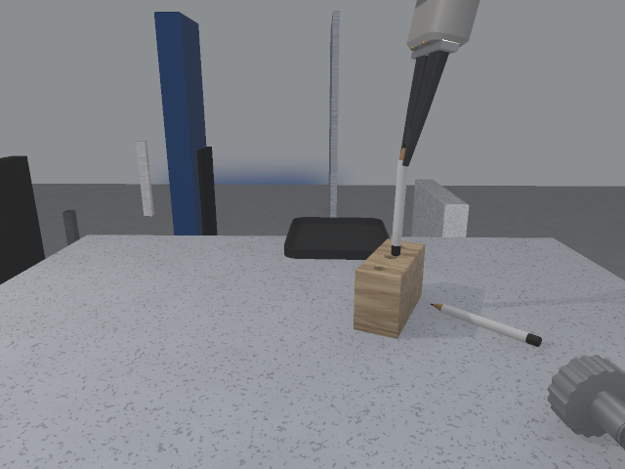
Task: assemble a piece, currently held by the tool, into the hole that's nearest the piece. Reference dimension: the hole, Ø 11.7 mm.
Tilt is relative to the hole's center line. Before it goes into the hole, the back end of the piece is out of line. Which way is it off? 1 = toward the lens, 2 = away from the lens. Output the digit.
1
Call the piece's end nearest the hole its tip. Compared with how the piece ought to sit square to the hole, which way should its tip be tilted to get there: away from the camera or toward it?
Toward it
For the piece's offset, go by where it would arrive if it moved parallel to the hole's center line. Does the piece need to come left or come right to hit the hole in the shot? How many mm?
Left, 4.4 mm
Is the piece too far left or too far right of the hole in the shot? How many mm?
Right, 4.4 mm
